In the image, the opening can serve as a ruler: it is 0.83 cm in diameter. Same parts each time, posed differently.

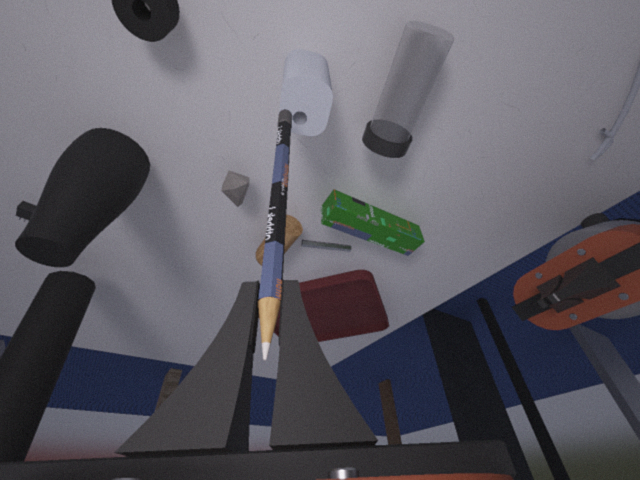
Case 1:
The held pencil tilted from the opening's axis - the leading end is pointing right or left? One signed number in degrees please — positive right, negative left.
0
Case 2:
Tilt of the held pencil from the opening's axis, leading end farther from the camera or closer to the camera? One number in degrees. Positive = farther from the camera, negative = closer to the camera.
0

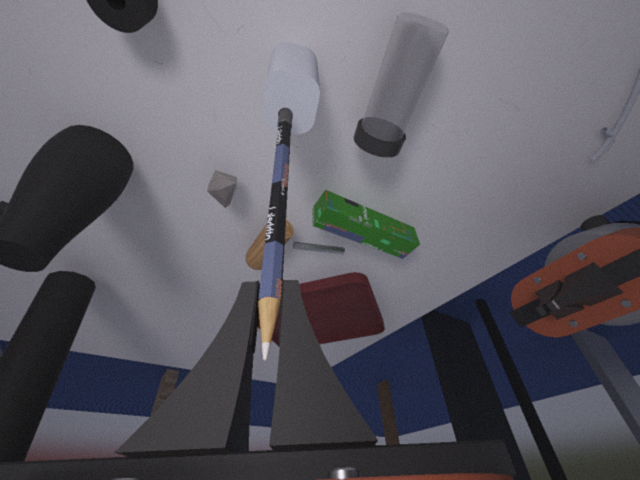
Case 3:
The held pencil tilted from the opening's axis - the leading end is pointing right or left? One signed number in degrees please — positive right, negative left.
0
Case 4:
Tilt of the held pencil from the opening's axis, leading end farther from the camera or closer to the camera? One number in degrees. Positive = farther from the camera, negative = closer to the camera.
0
